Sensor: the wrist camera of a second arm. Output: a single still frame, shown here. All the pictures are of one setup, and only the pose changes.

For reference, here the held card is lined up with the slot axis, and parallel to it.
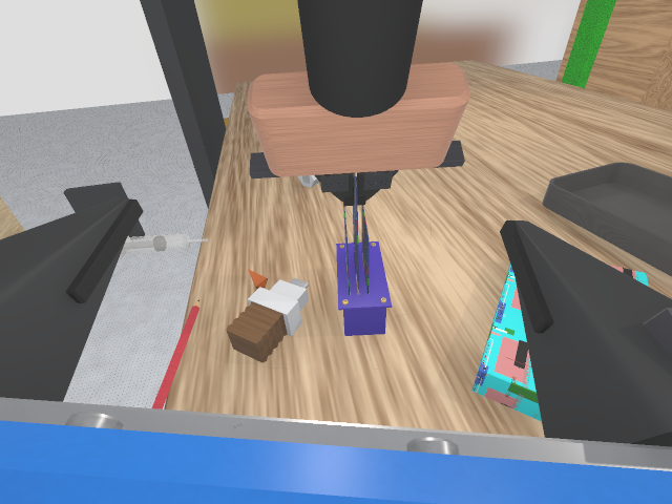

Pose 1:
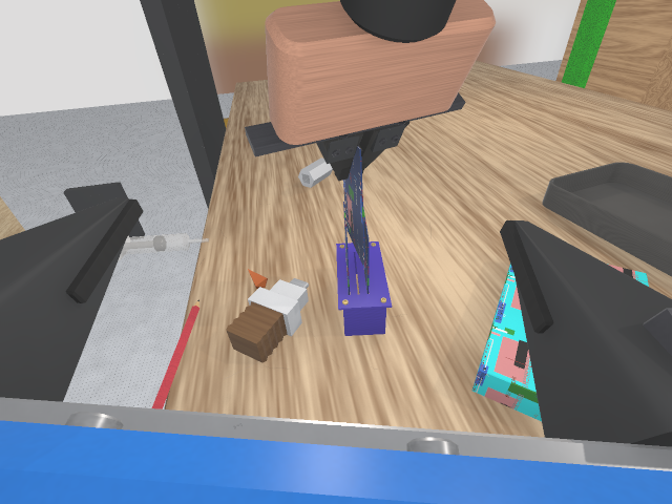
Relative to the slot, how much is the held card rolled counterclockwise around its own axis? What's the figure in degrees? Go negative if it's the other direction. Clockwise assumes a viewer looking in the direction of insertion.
11
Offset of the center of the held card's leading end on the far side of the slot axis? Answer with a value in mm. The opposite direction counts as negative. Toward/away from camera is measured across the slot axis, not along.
-7.0
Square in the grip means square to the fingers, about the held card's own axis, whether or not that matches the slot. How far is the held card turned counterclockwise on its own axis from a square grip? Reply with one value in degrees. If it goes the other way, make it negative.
-12

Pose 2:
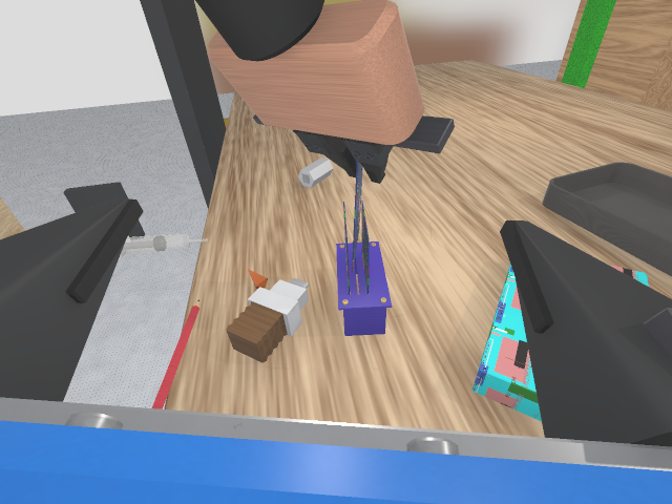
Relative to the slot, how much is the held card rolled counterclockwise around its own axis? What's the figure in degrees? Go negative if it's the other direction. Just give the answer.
-9
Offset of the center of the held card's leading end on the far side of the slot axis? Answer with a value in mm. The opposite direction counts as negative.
-8.7
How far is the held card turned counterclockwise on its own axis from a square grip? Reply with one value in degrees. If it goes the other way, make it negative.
32

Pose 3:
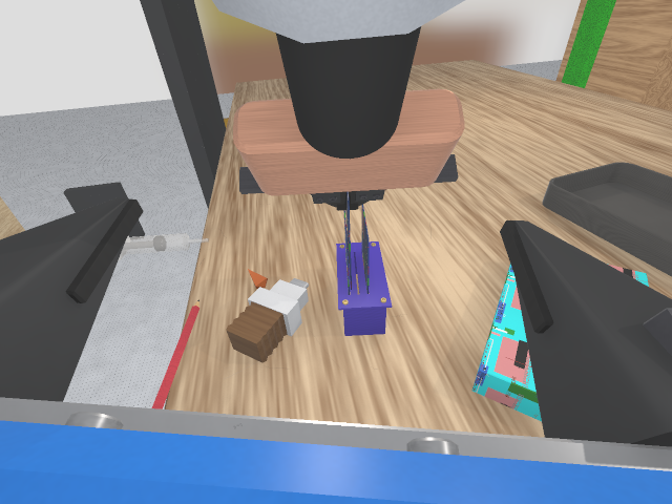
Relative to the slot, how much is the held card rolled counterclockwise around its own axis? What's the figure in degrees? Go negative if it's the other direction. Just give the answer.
0
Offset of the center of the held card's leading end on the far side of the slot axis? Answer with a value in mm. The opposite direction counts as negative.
4.9
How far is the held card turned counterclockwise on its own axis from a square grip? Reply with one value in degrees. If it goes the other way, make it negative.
0

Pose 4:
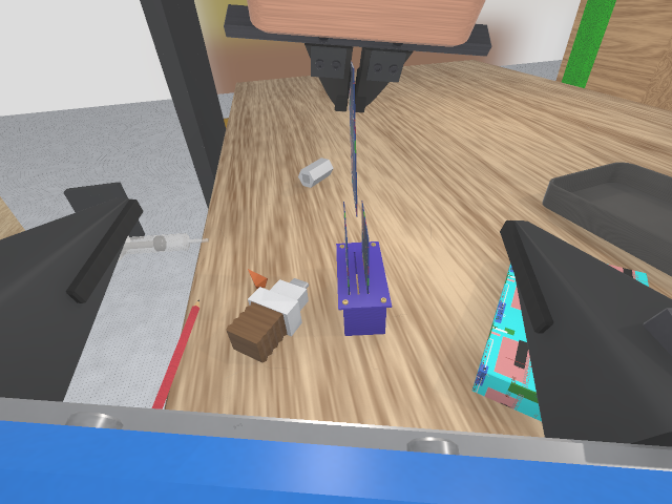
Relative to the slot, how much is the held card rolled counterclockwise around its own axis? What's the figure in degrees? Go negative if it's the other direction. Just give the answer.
0
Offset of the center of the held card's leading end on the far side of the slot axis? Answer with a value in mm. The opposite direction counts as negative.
0.2
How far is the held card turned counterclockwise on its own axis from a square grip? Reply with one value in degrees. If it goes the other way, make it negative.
0

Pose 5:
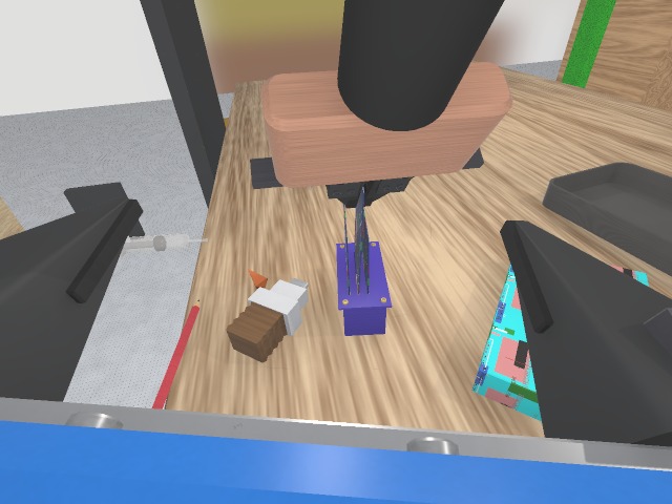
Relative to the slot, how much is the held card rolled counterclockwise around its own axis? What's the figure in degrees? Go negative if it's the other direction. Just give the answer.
-1
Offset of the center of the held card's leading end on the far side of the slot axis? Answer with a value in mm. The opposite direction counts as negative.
-10.1
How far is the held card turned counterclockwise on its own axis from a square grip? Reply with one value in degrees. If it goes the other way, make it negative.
-9

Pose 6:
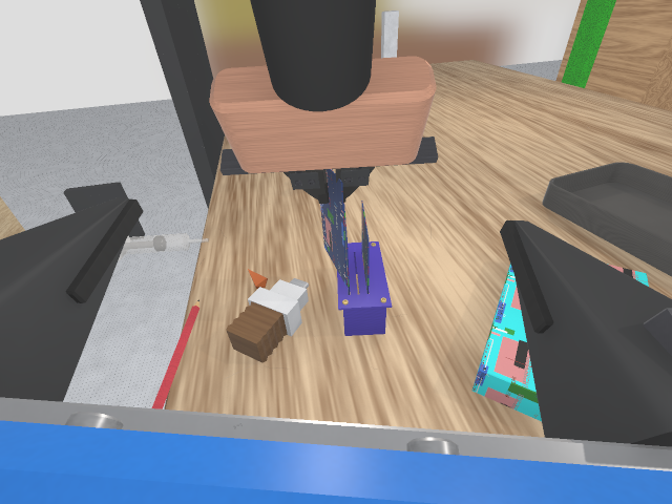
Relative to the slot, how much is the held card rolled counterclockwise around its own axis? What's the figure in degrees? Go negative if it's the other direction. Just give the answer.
18
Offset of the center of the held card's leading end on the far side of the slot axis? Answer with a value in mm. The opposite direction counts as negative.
-1.0
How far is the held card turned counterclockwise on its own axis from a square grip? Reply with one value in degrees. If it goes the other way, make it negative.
18

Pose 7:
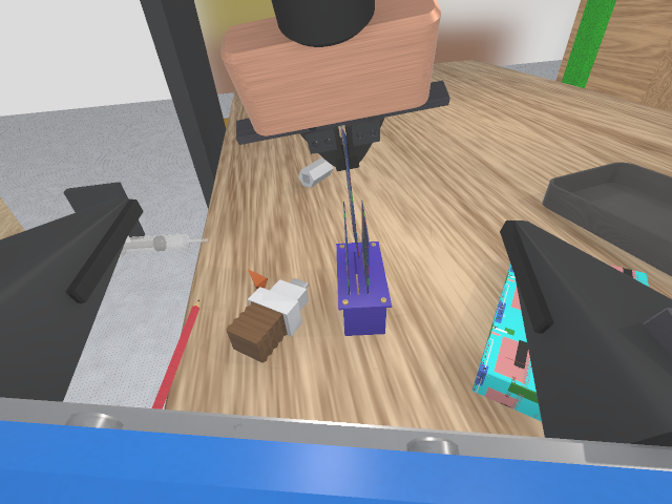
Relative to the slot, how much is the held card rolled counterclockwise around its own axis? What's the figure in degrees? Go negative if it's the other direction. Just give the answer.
2
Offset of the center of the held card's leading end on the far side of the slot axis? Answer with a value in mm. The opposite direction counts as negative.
2.8
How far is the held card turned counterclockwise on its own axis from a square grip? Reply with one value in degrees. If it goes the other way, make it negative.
1
